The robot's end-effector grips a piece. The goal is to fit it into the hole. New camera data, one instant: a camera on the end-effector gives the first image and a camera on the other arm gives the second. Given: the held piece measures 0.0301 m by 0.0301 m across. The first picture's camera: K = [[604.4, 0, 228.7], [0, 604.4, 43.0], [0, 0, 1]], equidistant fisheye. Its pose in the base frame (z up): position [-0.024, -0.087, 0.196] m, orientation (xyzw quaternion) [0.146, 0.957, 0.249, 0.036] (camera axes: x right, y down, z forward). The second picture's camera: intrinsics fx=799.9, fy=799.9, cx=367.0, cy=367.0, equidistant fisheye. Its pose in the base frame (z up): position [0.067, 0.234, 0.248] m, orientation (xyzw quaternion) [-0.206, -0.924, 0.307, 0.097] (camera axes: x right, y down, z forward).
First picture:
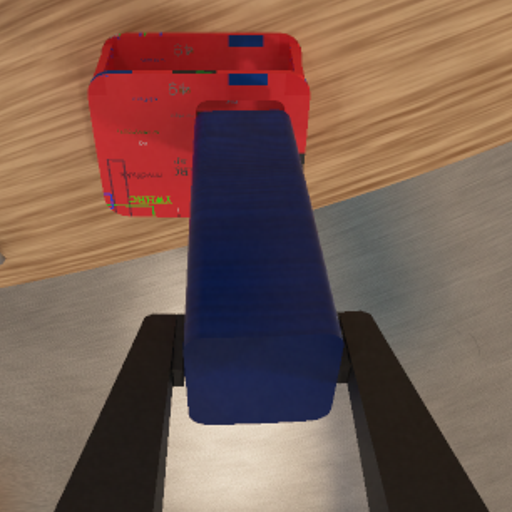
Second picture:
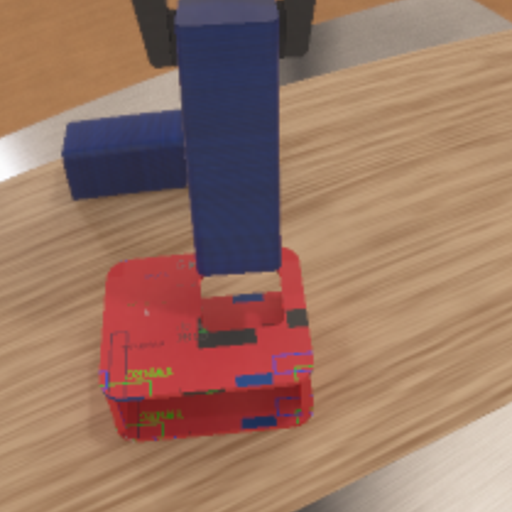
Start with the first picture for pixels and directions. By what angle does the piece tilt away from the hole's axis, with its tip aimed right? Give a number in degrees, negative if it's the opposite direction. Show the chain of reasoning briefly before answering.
Tip at [242, 152]
50 mm back along its center line: [251, 254]
If it were straight, that would be at [246, 273]
The difference has a component of 5.1 px right
At about 3.95 px/mm, that's 5.1 / 3.95 = 1.3 mm
Its tail end leans asin(1.3 / 50) = 1° that way, so its tip points left
So: -1
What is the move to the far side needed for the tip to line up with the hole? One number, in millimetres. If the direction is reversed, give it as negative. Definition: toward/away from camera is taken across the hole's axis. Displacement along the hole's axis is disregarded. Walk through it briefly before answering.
The first picture: tip at [242, 152], hole at [240, 136]
The second picture: tip at [237, 248], hole at [241, 297]
Let g be the gap along the axis, d the offset away from the first picture's camera, and s the offset to the right in the first picture
s ≈ 0.6 mm
In the first picture it looks 5.2 mm out along the axis: 0.62 g + 0.79 d = 5.2
In the second picture it looks 17.7 mm out along the axis: 0.68 g - 0.74 d + 0.01 s = 17.7
Solving: g = 17.9 mm, d = -7.5 mm
So: 7.5
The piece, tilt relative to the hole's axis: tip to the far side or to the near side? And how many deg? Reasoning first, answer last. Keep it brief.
Tip at [242, 152]
50 mm back along its center line: [251, 254]
If it were straight, that would be at [246, 273]
The difference has a component of 17.6 px to the near side
At about 2.48 px/mm, that's 17.6 / 2.48 = 7.1 mm
Its tail end leans asin(7.1 / 50) = 8° that way, so its tip points to the far side
So: far side, 8°
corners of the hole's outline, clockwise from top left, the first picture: [195, 100], [286, 100], [281, 168], [198, 168]
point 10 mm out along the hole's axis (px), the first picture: [240, 154]
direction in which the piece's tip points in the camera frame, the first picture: [-0.02, -0.36, 0.93]
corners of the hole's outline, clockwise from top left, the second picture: [199, 272], [278, 265], [285, 325], [201, 332]
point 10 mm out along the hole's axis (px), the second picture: [239, 279]
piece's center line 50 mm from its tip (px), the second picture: [231, 125]
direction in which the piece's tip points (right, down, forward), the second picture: [-0.05, 0.72, 0.70]
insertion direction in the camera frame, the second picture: [-0.05, 0.61, 0.79]
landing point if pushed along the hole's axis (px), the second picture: [241, 283]
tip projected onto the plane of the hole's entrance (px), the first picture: [241, 118]
